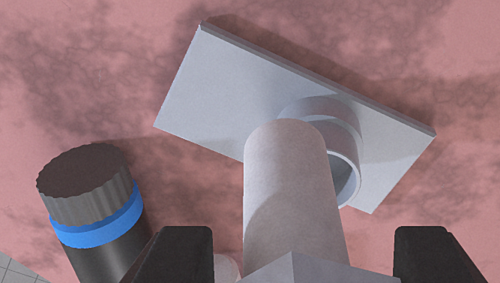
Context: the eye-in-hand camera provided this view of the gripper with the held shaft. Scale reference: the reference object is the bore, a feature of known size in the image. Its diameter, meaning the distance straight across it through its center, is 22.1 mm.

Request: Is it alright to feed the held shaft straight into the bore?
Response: No. Swing the held shaft's back end 5° to the left, pivoting on its tip. Shift the held shaft 9.3 mm to the right and 20.2 mm away from the viewer. Then guide it straight in.
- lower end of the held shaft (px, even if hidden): [284, 147]
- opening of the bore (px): [318, 182]
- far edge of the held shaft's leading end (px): [285, 172]
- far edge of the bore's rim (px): [318, 210]
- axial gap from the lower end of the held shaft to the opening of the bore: 9.4 mm
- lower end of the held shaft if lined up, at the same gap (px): [319, 205]
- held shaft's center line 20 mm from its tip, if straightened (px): [281, 202]
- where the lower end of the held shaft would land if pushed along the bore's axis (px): [285, 125]
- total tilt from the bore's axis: 5°
